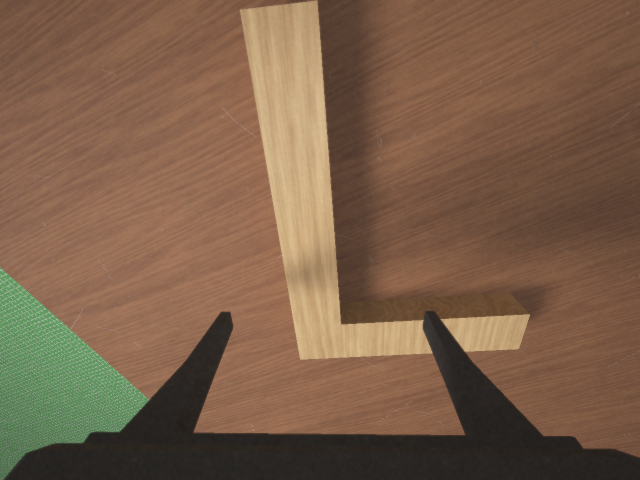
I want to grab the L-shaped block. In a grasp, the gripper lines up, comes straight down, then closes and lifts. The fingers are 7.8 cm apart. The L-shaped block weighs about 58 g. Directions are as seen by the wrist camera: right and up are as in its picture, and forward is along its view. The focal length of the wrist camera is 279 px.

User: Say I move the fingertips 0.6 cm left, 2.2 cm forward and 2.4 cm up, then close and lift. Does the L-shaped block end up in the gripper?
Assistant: Yes

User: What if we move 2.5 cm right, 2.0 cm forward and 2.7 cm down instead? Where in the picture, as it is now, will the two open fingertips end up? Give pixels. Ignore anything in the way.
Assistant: (296, 363) and (459, 363)

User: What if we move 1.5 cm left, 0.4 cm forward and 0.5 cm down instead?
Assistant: (200, 328) and (385, 328)

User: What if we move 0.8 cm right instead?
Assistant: (251, 318) and (443, 318)

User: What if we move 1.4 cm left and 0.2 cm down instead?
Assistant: (196, 323) and (388, 323)

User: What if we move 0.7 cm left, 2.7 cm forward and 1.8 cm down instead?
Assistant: (234, 338) and (388, 339)

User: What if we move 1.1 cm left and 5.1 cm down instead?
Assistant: (203, 442) and (395, 444)

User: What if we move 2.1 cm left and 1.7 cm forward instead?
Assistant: (199, 308) and (364, 308)

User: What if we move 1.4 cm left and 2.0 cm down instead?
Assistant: (196, 368) and (387, 369)
